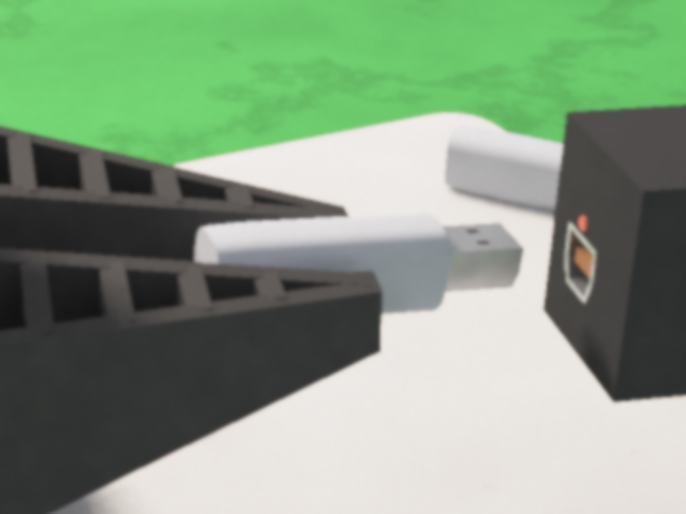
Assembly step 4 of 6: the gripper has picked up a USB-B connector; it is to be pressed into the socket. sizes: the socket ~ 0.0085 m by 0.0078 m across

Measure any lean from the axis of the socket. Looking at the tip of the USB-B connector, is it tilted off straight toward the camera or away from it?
Away
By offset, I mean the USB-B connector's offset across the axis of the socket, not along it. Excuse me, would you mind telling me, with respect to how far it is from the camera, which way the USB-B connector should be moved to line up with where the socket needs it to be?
Nearer the camera
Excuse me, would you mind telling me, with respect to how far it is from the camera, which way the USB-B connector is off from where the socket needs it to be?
Too far from the camera
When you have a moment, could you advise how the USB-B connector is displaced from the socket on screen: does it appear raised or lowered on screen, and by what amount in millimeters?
Raised, 1.9 mm
